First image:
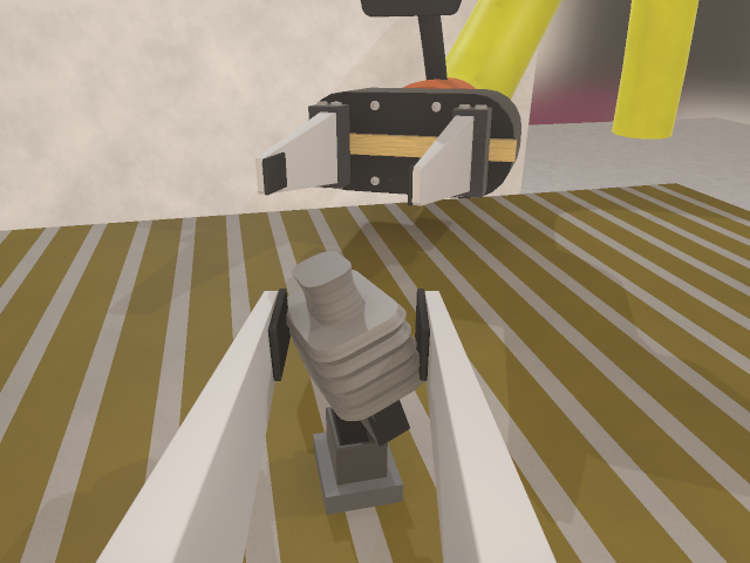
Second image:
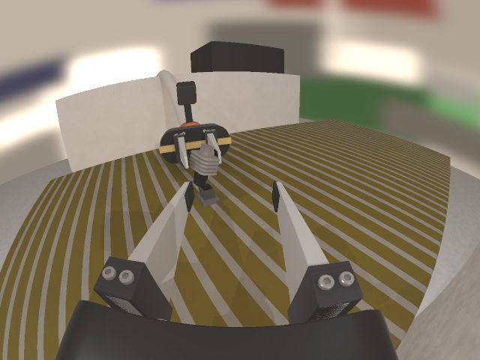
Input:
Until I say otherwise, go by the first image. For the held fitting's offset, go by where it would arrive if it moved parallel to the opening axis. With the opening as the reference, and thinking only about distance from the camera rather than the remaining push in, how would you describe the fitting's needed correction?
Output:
Further from the camera
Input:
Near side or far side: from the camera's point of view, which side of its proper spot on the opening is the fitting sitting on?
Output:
Near side
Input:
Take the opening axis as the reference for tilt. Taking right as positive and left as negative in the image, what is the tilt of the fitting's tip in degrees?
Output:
18°
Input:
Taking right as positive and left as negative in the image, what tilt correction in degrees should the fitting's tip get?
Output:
-18°
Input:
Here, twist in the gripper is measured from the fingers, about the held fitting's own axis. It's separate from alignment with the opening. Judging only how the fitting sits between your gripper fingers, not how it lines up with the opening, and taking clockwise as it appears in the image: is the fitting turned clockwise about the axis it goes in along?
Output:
No
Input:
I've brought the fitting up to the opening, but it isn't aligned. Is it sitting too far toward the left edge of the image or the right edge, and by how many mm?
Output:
The right edge, 7.9 mm
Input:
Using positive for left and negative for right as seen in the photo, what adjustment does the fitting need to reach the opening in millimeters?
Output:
+7.9 mm
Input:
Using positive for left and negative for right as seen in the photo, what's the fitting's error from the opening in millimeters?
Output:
-7.9 mm
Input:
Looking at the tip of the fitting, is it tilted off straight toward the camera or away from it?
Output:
Away
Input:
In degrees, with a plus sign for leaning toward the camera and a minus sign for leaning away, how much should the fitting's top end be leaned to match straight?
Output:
-3°
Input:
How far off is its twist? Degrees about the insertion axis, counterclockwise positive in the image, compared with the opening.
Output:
+12
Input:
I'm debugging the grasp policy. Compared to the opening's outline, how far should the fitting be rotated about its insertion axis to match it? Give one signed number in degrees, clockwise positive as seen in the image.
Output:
12°
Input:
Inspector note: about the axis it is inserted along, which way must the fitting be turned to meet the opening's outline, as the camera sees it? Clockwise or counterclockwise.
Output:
clockwise
